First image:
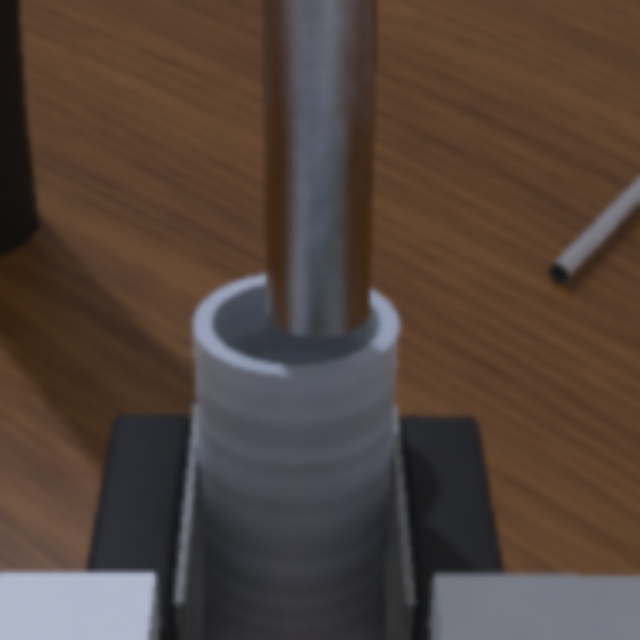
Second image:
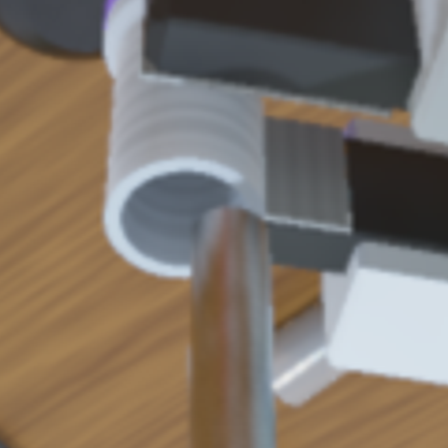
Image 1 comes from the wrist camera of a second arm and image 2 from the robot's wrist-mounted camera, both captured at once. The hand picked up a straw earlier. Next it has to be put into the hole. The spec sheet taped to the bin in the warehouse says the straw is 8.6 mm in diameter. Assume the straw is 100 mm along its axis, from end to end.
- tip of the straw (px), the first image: (318,310)
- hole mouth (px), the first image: (296,320)
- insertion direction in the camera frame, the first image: [-0.01, 0.71, 0.70]
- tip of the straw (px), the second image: (229,235)
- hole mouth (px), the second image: (185,219)
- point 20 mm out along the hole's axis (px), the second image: (183,345)
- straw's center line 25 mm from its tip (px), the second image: (231,402)
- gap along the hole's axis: 3.7 mm
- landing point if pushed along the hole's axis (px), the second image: (229,213)
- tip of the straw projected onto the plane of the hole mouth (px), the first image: (317,348)
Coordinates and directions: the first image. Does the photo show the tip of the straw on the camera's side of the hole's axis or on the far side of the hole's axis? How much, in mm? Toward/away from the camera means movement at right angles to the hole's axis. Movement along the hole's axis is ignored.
camera's side, 4.7 mm
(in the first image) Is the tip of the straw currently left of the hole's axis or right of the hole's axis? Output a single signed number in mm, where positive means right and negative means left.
1.9
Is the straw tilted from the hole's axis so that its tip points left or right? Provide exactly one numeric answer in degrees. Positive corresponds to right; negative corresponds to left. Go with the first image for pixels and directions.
1
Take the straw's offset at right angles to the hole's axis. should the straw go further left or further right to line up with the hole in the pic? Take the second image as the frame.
further left
